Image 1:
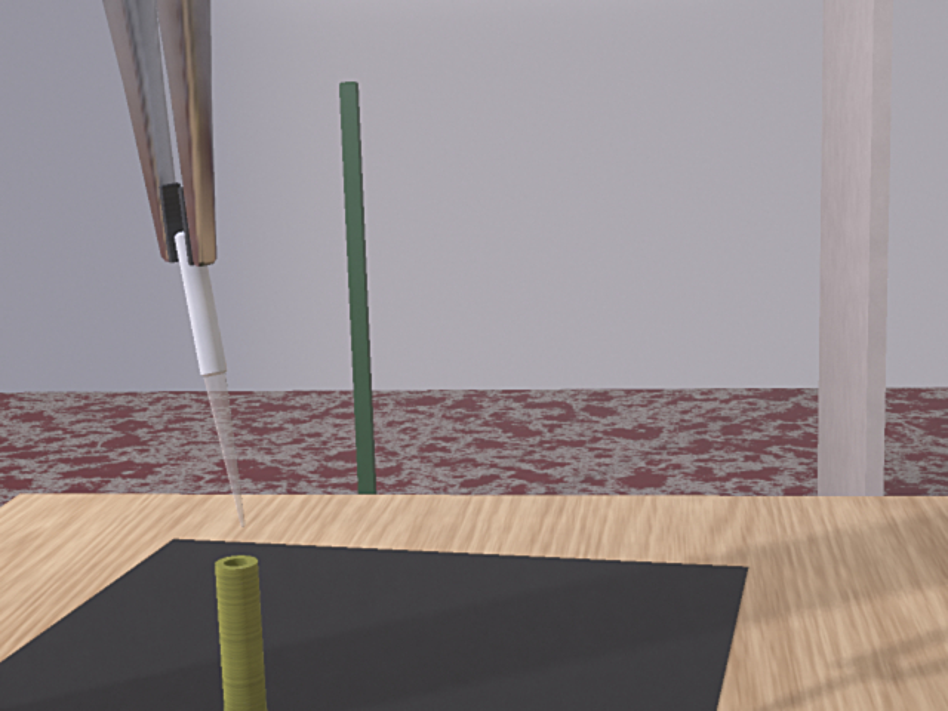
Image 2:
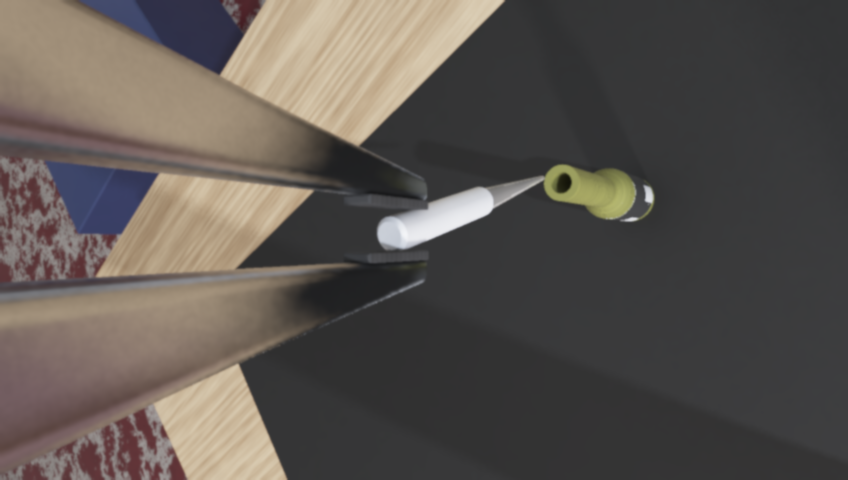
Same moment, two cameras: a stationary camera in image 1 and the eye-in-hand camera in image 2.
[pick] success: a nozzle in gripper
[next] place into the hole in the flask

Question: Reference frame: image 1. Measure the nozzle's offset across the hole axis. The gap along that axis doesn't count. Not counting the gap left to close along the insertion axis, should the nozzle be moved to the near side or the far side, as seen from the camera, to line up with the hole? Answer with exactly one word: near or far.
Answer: near
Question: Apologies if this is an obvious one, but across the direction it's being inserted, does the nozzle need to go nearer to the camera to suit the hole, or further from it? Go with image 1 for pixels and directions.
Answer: nearer
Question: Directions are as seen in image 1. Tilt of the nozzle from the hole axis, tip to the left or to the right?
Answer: right
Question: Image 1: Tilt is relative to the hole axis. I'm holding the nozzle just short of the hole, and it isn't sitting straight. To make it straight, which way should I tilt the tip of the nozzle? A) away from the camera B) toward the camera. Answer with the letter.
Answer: A
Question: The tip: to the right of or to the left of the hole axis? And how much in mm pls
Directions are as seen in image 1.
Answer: right, 2.9 mm
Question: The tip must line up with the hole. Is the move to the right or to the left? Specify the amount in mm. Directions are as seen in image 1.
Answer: left, 2.9 mm
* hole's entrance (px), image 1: (236, 562)
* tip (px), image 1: (243, 526)
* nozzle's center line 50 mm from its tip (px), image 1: (215, 376)
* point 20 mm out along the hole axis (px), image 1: (232, 503)
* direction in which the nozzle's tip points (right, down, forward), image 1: [0.18, 0.98, 0.02]
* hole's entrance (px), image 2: (561, 182)
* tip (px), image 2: (542, 177)
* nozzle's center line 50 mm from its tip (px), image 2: (482, 200)
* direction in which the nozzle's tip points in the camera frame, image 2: [0.53, -0.23, 0.82]
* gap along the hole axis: 12.0 mm
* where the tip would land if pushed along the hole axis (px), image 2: (554, 180)
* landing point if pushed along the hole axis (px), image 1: (245, 561)
